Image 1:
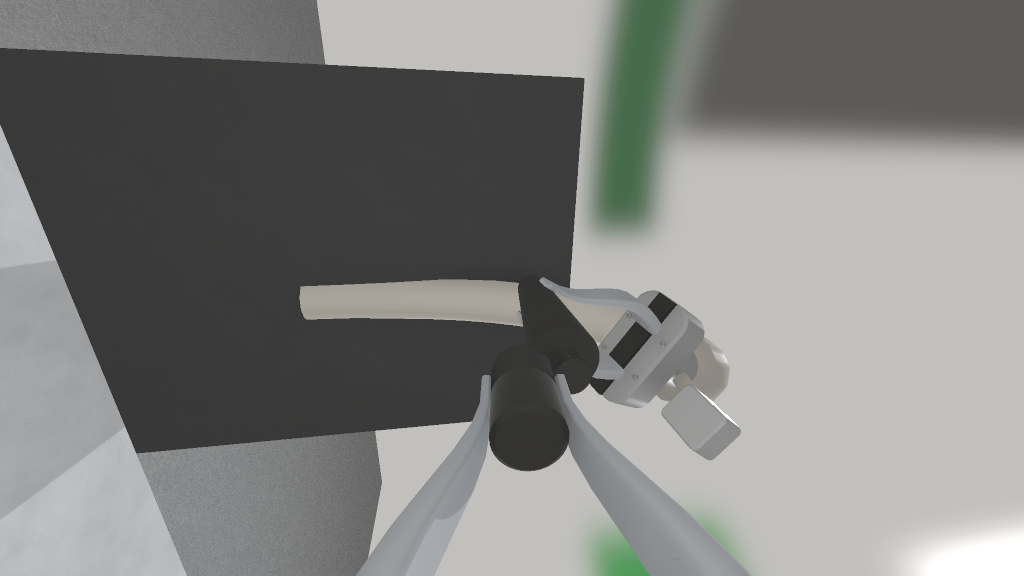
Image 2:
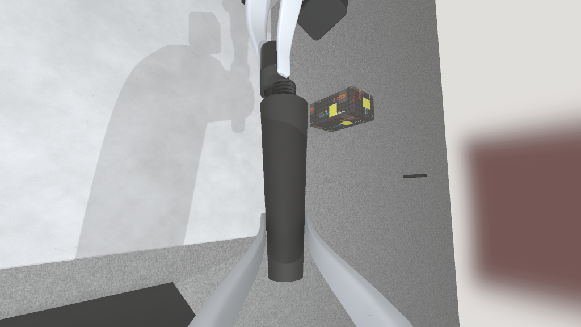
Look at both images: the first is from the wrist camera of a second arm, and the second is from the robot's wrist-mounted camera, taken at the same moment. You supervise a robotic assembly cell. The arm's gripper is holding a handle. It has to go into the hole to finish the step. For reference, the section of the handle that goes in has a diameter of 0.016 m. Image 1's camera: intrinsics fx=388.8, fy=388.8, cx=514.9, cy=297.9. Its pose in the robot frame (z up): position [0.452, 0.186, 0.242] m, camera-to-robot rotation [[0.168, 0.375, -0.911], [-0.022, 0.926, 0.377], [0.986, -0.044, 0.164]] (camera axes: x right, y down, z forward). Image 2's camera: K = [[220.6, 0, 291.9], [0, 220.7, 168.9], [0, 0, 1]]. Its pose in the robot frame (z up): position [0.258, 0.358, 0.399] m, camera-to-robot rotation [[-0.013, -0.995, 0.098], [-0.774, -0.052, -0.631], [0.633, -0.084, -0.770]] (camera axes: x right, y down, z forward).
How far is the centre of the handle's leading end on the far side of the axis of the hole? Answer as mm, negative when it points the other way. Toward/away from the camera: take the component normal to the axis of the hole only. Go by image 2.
-20.6
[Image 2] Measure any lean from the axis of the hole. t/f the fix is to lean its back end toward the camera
true
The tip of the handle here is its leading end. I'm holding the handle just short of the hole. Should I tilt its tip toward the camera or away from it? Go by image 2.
Away from the camera.
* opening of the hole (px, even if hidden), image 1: (521, 372)
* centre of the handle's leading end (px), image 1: (572, 378)
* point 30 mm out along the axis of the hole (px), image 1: (517, 340)
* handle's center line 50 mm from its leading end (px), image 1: (549, 328)
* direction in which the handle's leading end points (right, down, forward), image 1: [0.10, 0.32, -0.94]
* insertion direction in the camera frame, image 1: [0.04, 0.29, -0.96]
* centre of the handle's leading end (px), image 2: (284, 85)
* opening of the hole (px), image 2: (274, 93)
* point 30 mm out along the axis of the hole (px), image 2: (274, 130)
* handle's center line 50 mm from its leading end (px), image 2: (284, 158)
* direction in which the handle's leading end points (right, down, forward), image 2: [-0.02, -0.98, 0.19]
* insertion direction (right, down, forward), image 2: [-0.02, -0.97, 0.25]
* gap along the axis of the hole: 7.2 mm
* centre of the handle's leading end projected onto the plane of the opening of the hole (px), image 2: (283, 75)
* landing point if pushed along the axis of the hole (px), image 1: (576, 387)
